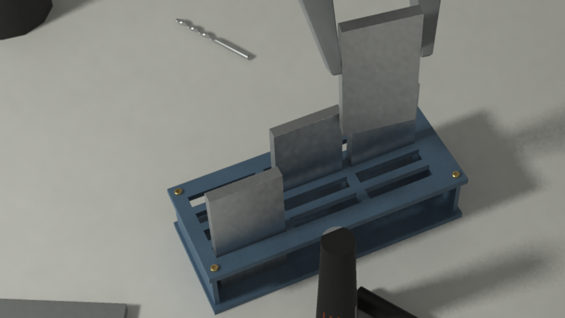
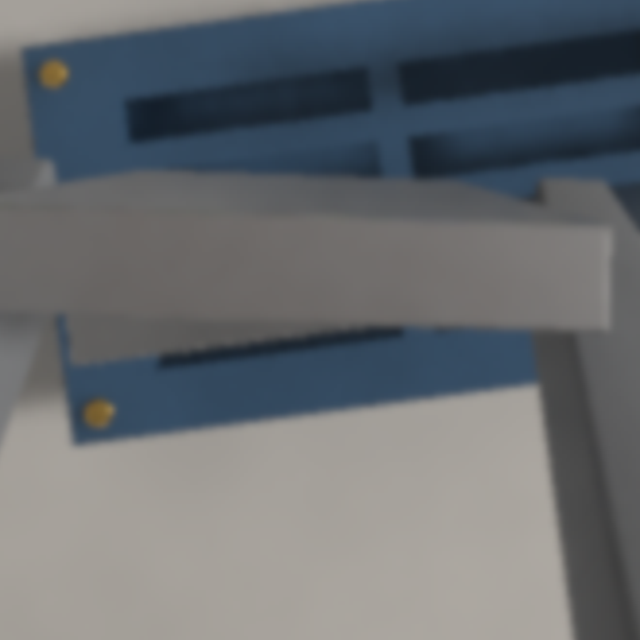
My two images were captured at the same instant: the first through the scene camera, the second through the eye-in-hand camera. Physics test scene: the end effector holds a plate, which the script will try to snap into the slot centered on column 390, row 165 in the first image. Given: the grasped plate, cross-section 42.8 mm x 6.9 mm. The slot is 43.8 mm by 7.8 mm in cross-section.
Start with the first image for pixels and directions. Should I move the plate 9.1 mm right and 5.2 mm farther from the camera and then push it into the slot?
No. Swing the plate's tail end 4° farther from the camera, pivoting on its leading end. Twist it 10° counterclockwise, as seen from its tail end. Then make that move, and slide it straight in.
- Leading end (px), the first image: [377, 123]
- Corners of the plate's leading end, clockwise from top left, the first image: [339, 127], [411, 110], [415, 119], [342, 136]
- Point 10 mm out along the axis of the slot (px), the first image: [390, 155]
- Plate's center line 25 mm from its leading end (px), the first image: [378, 96]
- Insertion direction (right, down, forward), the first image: [0.03, 0.61, 0.79]
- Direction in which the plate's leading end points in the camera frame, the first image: [0.06, 0.56, 0.83]
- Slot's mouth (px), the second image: [255, 180]
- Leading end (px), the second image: [300, 200]
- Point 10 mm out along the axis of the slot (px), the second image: [250, 185]
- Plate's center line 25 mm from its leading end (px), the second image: [297, 211]
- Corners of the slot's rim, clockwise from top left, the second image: [128, 175], [377, 141], [383, 185], [134, 219]
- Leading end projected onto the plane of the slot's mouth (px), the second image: [315, 172]
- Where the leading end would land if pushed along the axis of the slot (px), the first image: [374, 171]
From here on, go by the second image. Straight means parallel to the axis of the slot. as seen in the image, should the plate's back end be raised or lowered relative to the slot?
it should be lowered.
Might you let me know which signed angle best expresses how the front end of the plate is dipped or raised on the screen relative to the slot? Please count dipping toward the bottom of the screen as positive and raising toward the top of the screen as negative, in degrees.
+3°
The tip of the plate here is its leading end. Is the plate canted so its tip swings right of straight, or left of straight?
Left
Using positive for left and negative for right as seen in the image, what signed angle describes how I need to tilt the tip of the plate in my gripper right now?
-2°
